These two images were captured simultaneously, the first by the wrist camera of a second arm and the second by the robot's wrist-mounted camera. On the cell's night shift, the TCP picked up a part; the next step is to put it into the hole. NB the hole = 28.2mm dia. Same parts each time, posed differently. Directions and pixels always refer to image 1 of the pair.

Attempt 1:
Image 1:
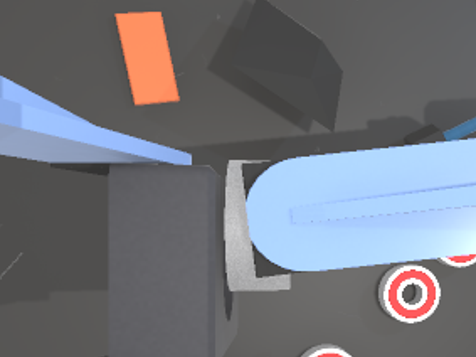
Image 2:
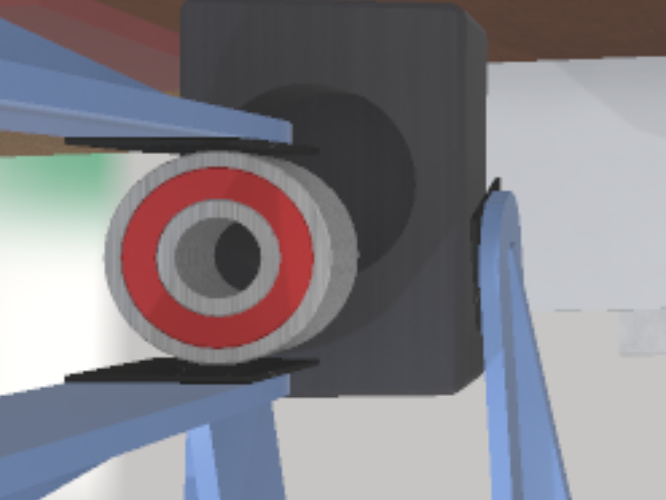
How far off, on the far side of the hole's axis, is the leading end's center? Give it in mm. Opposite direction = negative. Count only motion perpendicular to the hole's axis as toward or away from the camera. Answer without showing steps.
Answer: -10
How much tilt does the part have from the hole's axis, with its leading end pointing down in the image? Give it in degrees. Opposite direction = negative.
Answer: 0
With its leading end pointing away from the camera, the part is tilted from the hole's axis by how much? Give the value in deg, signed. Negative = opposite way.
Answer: 0

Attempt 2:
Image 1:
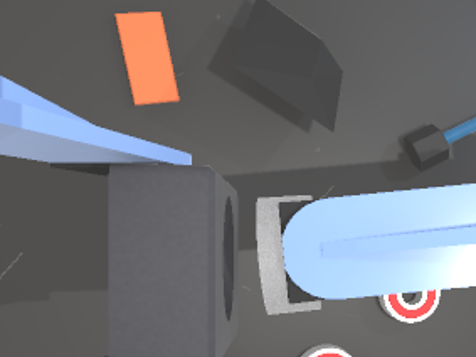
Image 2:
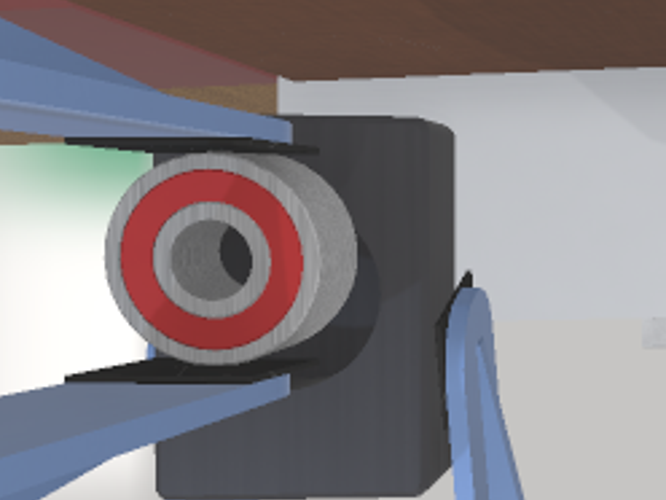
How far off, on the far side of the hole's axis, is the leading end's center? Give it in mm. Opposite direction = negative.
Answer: 6
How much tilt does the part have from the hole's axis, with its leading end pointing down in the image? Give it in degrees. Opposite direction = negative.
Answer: 5
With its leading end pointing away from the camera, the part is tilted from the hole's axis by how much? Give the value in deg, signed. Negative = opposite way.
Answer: 3

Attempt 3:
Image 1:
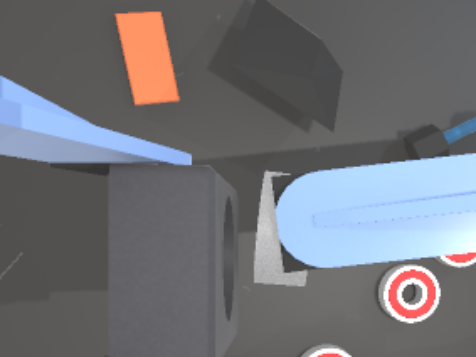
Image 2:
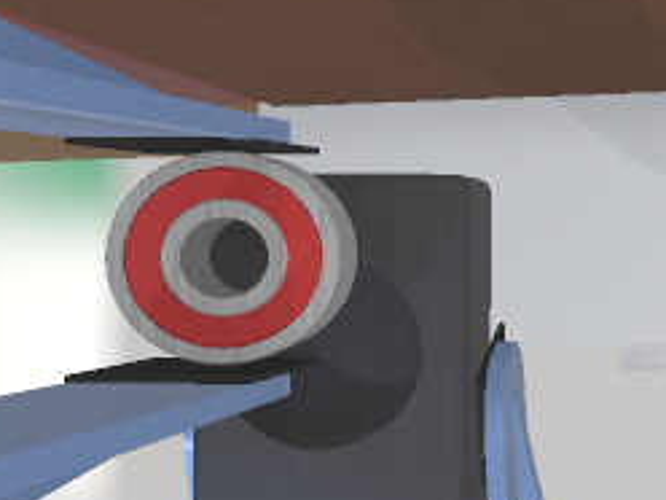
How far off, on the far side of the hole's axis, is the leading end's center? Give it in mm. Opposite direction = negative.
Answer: 14
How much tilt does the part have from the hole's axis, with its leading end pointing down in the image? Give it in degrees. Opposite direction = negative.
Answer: -6
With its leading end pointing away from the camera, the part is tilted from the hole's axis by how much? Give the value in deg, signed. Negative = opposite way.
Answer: 0

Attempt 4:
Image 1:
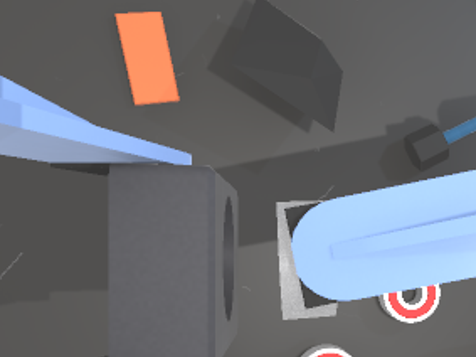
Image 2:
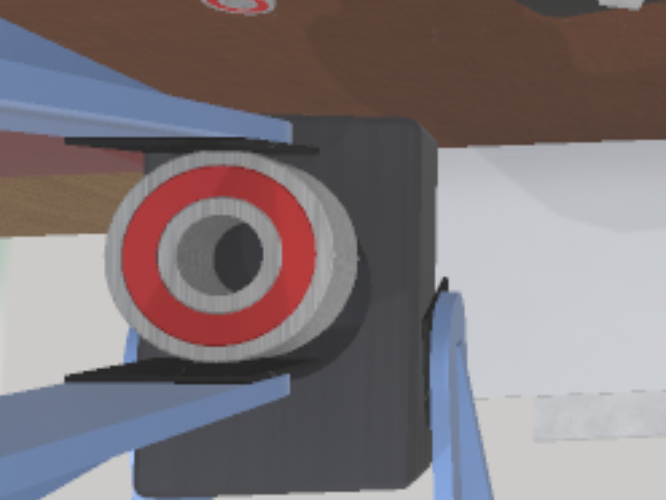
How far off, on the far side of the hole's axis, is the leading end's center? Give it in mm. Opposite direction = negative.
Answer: 4
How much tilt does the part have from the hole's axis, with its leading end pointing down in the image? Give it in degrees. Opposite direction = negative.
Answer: 3
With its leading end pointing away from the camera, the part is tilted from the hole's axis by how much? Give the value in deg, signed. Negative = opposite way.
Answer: 0

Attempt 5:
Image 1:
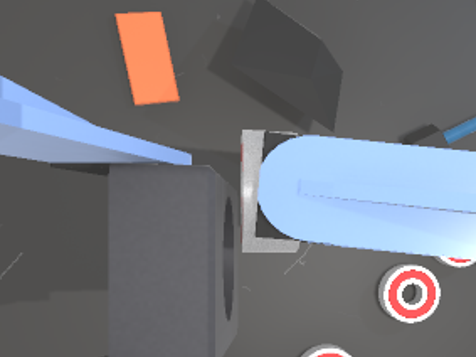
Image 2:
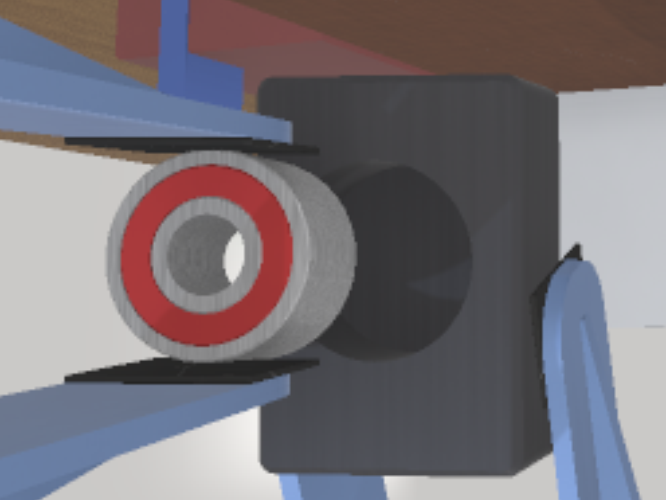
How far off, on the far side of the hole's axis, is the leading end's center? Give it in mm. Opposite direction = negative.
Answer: 1
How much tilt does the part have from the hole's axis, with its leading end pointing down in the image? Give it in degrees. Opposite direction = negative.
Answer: 0
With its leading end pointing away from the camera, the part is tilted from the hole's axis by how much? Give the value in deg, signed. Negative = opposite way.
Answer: -5
